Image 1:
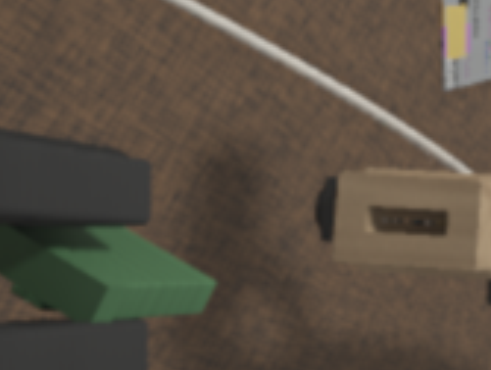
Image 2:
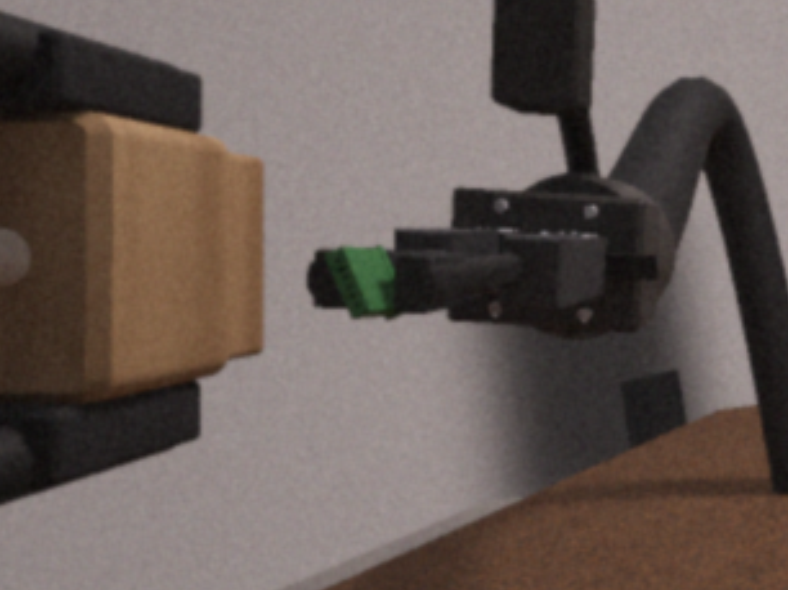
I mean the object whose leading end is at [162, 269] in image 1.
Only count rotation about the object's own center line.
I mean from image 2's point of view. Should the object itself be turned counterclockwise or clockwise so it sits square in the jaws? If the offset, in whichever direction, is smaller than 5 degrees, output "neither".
Clockwise

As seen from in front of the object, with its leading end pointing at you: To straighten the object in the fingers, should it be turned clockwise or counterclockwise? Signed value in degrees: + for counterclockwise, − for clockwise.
-28.4
